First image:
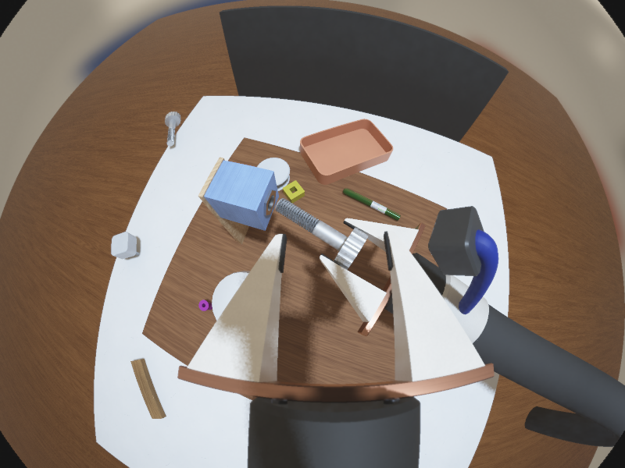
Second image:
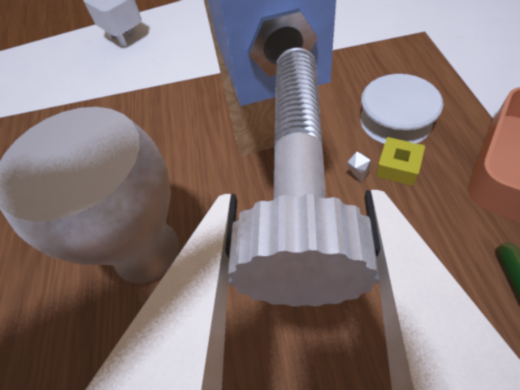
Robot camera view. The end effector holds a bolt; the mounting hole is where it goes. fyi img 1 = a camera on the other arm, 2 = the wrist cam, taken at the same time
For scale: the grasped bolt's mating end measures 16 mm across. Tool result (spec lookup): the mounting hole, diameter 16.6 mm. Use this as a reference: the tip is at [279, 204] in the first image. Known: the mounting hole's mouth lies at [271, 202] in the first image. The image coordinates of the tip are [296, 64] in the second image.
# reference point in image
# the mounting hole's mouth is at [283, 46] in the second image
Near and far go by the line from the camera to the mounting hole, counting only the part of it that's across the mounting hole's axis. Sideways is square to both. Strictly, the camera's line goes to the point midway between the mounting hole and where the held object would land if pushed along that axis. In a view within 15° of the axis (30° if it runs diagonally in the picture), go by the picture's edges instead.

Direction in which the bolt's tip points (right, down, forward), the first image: [-0.83, -0.53, 0.18]
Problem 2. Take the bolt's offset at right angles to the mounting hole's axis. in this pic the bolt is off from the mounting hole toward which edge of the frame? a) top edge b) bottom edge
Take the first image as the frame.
a
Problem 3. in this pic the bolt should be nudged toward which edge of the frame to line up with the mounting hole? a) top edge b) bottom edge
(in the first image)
b
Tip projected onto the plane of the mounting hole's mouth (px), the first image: [272, 202]
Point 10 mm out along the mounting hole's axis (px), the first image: [280, 205]
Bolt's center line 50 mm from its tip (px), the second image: [298, 161]
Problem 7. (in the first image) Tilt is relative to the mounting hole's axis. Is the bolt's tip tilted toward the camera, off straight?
No.
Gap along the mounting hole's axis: 7.8 mm
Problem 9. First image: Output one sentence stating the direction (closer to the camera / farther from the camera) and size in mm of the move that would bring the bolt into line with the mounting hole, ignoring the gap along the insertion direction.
Move it 4.5 mm closer to the camera.
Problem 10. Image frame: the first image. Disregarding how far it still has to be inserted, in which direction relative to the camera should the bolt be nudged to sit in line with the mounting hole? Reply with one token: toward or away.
toward
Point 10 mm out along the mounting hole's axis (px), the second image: [291, 61]
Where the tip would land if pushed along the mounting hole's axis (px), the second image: [290, 53]
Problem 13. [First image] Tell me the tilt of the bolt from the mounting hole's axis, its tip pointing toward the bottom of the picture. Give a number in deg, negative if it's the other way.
-15.5
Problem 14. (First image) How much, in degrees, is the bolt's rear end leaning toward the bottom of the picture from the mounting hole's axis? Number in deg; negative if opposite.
+15.5
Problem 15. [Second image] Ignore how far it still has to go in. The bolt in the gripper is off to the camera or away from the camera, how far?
Away from the camera, 4.5 mm.
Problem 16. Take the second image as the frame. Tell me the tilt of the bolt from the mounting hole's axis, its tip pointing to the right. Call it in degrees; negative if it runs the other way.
+15.8
